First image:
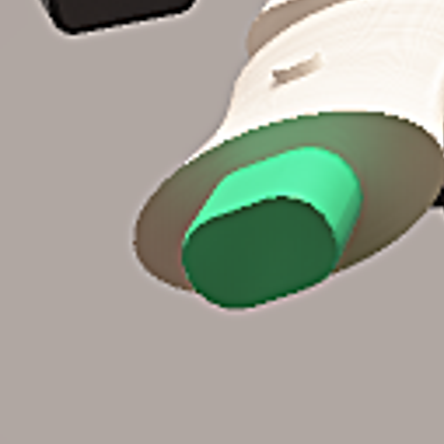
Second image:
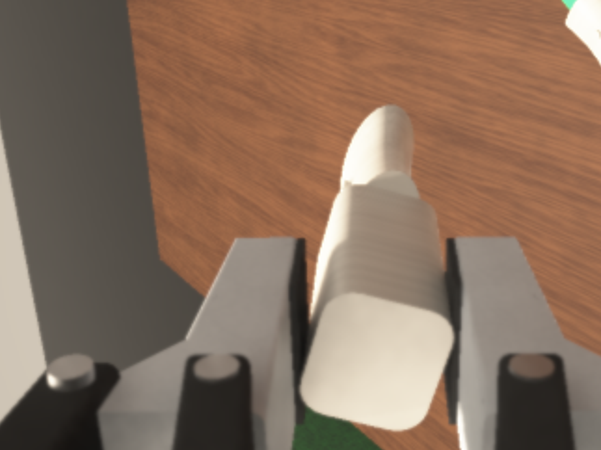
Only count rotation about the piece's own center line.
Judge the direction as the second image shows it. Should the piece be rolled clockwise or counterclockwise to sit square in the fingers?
Counterclockwise
